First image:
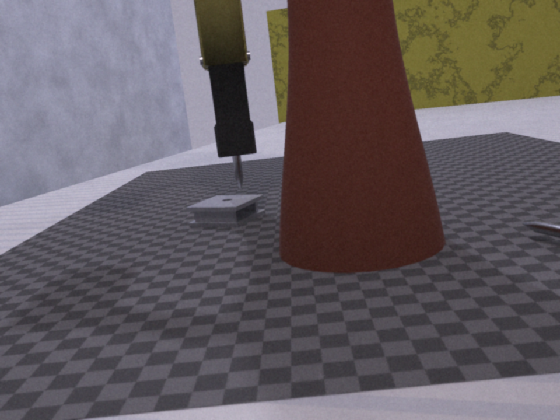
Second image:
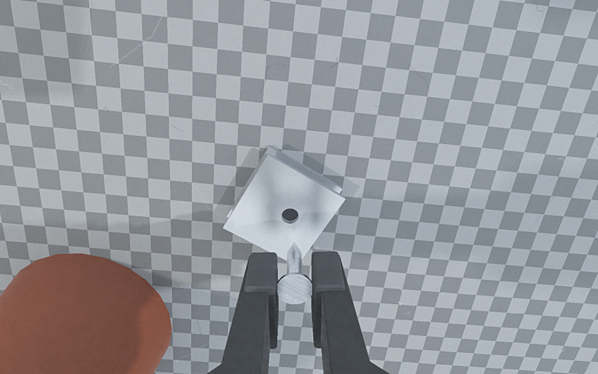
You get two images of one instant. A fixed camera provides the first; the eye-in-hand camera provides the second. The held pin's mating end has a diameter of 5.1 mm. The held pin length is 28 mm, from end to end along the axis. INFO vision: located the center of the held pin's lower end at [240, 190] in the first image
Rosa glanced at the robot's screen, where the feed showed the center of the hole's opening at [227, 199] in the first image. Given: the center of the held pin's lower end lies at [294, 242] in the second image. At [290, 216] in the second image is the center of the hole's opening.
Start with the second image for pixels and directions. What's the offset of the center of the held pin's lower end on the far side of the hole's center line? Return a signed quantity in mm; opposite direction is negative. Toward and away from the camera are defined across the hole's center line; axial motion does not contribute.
8.9

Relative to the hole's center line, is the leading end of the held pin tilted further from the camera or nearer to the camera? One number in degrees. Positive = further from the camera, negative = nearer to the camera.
0
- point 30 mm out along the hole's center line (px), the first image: [220, 150]
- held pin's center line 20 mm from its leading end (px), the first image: [236, 157]
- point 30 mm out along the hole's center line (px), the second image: [289, 260]
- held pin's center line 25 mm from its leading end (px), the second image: [294, 284]
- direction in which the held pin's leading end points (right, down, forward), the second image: [-0.02, -0.39, 0.92]
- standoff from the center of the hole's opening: 4.5 mm
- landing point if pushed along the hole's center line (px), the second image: [294, 236]
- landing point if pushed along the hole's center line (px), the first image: [241, 197]
